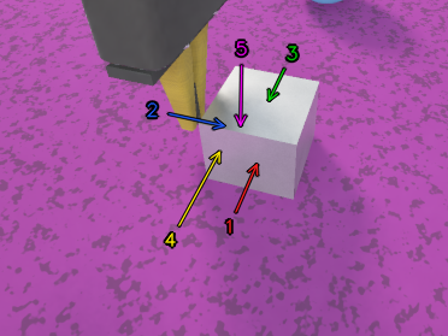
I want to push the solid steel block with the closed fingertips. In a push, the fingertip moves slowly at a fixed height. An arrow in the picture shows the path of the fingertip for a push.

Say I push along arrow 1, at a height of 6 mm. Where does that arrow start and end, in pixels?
From (235, 212) to (256, 164)

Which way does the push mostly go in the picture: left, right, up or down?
up

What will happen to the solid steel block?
It slides along with almost no turn.
